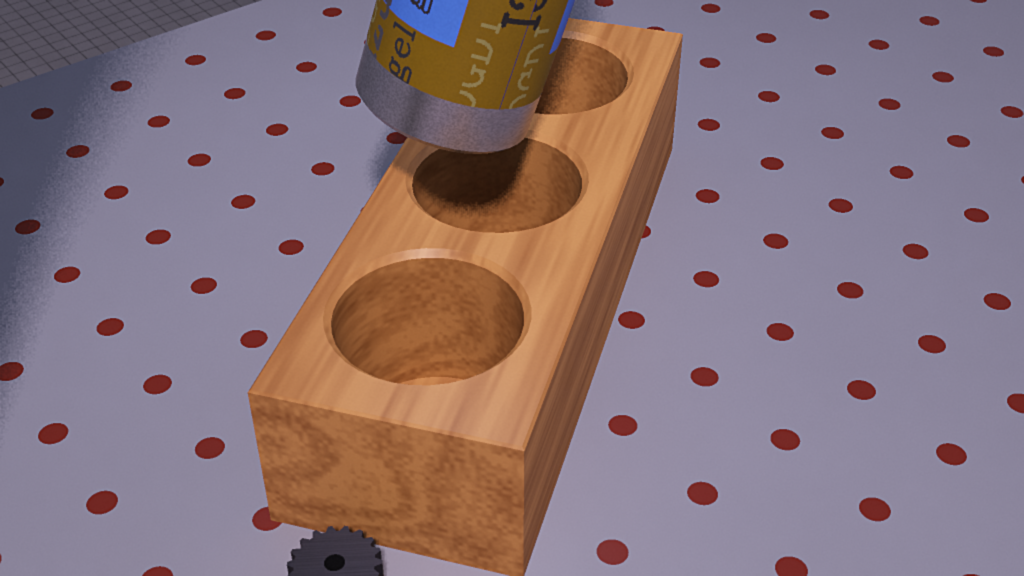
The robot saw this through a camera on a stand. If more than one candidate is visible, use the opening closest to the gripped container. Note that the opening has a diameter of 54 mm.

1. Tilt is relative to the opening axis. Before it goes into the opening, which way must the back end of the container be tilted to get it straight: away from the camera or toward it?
The back end must be tilted 4° toward the camera.
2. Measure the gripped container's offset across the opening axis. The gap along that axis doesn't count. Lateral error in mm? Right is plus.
-16.5 mm
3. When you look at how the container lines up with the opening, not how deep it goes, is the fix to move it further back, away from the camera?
Yes
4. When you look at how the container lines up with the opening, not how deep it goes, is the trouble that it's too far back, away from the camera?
No
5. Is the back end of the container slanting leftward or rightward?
It slants rightward.
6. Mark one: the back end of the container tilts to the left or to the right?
right
